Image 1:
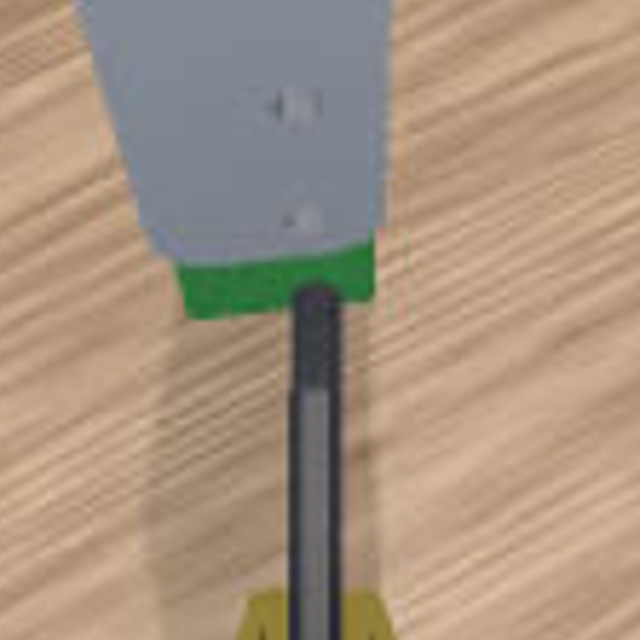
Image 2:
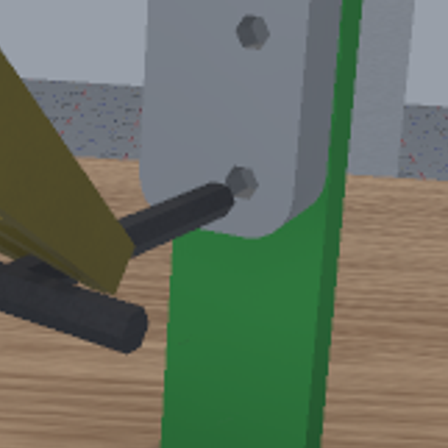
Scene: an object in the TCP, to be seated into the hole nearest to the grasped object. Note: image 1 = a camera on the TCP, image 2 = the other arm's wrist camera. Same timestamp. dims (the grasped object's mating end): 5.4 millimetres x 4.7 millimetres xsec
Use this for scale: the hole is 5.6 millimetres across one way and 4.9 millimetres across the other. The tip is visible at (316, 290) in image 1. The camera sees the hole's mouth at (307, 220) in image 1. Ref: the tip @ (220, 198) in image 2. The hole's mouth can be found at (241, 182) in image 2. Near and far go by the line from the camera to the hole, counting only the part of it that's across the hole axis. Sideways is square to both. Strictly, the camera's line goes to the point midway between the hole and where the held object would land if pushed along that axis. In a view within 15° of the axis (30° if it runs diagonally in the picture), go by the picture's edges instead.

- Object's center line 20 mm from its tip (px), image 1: (315, 472)
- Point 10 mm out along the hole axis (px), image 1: (317, 304)
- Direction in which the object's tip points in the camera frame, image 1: [0.00, -0.98, 0.17]
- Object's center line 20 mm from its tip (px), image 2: (147, 229)
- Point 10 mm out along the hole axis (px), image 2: (215, 197)
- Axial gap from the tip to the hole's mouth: 8 mm
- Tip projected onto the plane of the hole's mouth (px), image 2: (241, 186)
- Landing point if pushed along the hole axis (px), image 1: (308, 222)
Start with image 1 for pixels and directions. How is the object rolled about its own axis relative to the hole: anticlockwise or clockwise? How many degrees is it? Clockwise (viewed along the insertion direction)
Clockwise, 3°
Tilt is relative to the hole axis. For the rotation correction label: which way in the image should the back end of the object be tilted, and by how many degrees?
Right, 6°
